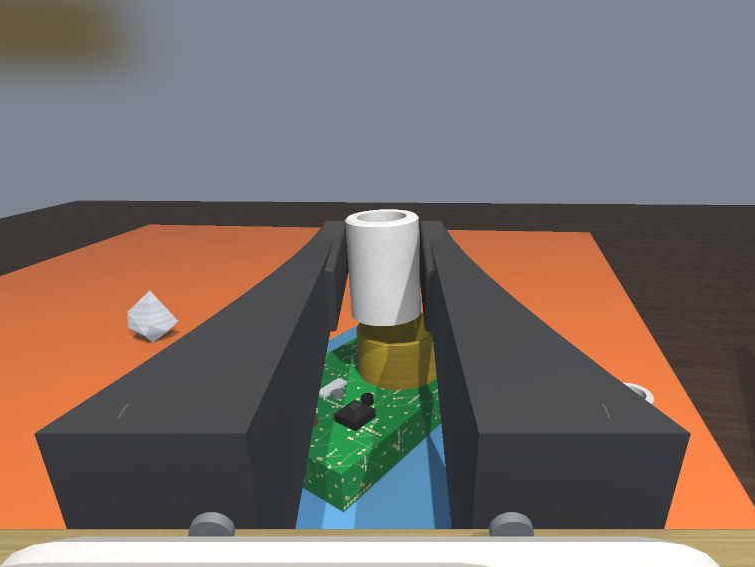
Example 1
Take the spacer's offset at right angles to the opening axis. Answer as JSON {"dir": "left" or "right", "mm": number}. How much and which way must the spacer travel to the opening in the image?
{"dir": "right", "mm": 3.8}

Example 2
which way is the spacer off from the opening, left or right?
left

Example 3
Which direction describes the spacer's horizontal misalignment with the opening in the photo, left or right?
Left

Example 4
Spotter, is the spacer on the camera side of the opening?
Yes

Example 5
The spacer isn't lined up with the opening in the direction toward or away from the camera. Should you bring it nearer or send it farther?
Farther

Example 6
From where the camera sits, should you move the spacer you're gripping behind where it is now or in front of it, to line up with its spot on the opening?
Behind
